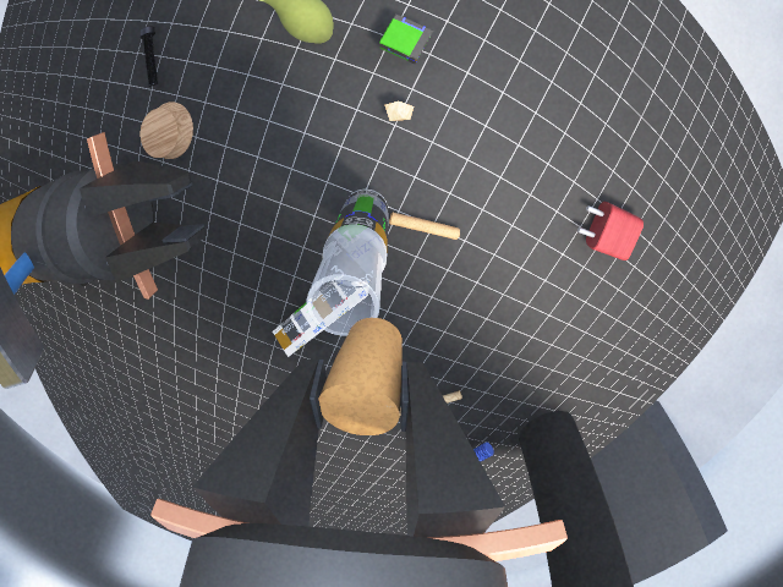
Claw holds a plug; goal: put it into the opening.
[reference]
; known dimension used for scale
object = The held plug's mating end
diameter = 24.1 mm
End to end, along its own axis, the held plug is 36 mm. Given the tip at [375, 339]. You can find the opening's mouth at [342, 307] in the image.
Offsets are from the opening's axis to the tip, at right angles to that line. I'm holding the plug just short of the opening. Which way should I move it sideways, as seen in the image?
Left.

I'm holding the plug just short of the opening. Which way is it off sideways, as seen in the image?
Right.

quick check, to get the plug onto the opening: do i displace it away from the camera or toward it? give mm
toward the camera, 9 mm

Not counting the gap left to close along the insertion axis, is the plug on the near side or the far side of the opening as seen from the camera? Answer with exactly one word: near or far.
far

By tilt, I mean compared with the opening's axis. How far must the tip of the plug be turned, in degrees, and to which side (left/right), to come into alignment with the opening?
6 degrees, left

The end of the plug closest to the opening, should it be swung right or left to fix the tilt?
It should be swung left.

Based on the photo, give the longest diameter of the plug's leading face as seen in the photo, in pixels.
54 px

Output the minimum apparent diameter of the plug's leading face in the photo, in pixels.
41 px

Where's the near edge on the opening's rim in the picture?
[345, 280]

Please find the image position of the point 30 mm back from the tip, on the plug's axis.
[361, 397]

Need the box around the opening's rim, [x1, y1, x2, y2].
[311, 279, 374, 332]

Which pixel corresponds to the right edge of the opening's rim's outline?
[373, 312]

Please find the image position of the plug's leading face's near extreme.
[379, 318]

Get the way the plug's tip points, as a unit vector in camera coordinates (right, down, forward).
[0.11, -0.51, 0.85]

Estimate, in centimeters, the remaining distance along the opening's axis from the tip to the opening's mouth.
0.6 cm

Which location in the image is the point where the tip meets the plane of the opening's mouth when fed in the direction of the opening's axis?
[375, 330]

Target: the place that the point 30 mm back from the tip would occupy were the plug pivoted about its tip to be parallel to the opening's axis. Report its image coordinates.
[371, 398]

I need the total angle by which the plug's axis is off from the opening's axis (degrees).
6 deg
